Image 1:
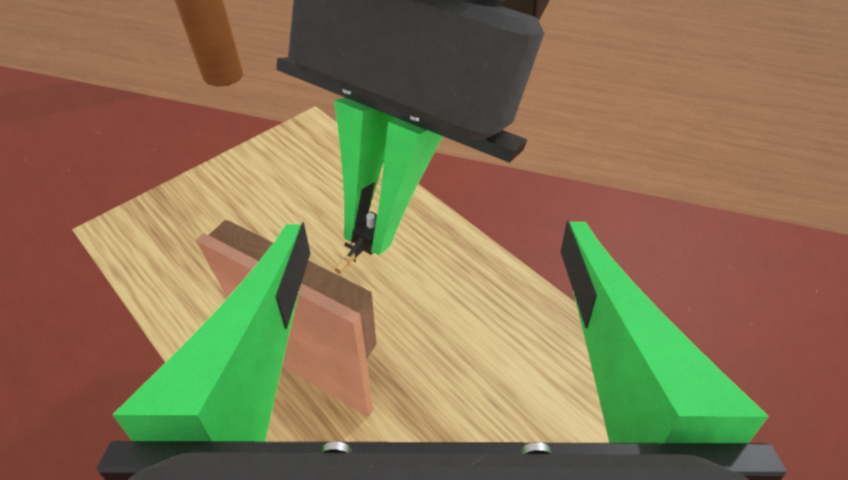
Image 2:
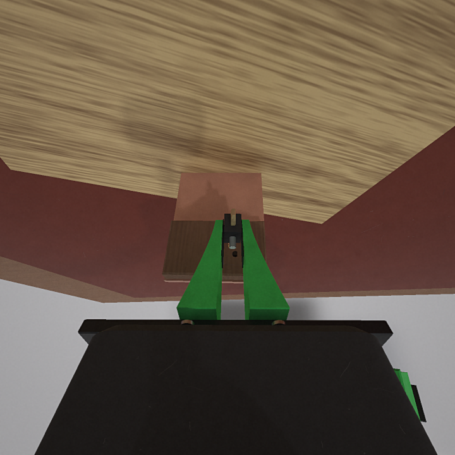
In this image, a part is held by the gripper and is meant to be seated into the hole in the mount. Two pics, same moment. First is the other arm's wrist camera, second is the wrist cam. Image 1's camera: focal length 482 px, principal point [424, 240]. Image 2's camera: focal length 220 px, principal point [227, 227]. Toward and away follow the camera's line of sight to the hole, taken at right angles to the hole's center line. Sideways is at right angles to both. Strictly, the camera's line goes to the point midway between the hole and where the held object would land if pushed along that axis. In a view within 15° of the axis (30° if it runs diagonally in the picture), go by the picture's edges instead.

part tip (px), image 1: [338, 271]
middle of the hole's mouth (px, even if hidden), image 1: [331, 286]
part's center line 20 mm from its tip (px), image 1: [361, 245]
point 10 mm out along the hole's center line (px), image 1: [342, 271]
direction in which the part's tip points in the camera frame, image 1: [-0.51, 0.67, -0.54]
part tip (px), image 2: [231, 246]
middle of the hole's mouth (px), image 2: [235, 253]
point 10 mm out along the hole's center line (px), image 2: [235, 249]
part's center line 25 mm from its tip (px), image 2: [232, 231]
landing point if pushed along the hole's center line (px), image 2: [231, 251]
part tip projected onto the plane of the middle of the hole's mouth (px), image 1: [326, 286]

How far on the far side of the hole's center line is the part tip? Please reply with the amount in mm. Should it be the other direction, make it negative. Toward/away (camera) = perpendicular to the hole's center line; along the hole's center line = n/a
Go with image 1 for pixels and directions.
3.7

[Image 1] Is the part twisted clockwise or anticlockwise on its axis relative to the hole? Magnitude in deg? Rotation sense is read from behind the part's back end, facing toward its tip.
Hard to tell from this view: somewhere between 10° clockwise and 34° anticlockwise. I'd look again from closer, or from another side.

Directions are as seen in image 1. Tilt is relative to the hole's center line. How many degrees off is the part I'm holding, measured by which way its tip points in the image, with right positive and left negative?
-2°

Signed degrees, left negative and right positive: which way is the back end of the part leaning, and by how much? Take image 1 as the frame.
+2°
